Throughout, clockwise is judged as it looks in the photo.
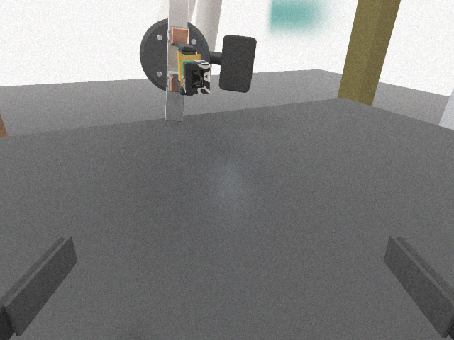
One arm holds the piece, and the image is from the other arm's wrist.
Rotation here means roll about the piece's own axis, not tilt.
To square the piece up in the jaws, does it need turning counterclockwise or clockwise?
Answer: Clockwise
